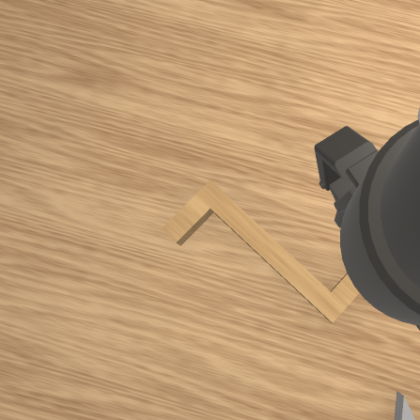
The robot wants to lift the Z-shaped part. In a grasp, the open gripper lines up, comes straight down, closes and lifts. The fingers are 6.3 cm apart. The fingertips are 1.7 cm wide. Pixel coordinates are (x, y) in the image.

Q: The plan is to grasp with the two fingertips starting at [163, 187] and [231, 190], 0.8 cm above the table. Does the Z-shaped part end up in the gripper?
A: No.
